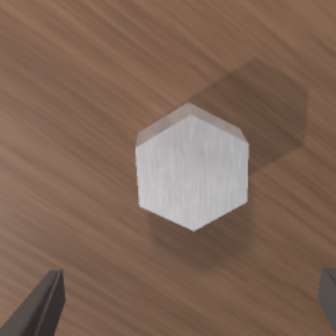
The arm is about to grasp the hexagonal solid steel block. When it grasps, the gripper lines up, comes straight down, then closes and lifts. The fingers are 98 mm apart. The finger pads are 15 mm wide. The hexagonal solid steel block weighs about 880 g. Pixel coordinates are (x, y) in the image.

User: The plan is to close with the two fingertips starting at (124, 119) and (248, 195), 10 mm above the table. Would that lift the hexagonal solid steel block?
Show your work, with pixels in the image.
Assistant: Way in: clear.
The fingers overlap it by 19 mm from their tips.
Width at the pads: 77 mm
Once gripped, the pads press on it head-on.
Weight: about 880 g
Center of mass: (191, 166), 2 mm horizontally from the middle of where it's gripped
The pads can hold that.
Answer: Yes
